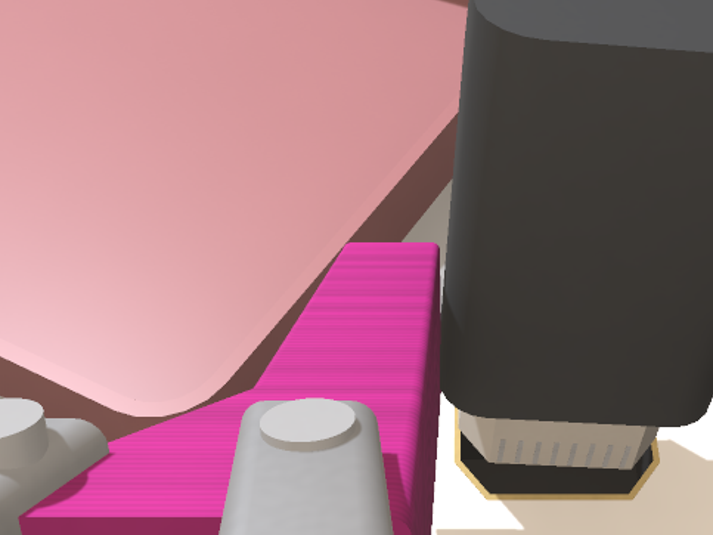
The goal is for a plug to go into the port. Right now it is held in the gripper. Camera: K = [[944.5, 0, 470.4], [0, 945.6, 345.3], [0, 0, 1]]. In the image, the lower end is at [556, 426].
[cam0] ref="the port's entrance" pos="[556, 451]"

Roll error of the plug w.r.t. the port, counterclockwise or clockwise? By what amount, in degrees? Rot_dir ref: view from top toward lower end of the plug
0°
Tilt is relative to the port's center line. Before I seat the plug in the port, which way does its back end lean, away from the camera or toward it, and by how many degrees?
Away from the camera, by 3 degrees.
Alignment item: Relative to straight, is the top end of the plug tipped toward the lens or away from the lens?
The top end is tipped 3° away from the lens.
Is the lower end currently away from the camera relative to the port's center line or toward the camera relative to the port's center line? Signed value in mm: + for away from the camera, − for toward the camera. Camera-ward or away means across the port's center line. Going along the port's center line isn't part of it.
-1
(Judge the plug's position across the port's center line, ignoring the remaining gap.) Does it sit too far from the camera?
No.
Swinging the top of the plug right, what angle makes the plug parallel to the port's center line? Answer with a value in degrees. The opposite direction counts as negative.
-4
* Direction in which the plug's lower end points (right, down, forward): [-0.08, 0.68, 0.73]
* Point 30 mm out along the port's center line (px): [581, 248]
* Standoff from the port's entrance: 6 mm
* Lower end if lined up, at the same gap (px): [560, 420]
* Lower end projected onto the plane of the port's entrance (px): [552, 457]
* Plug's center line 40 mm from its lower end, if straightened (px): [597, 90]
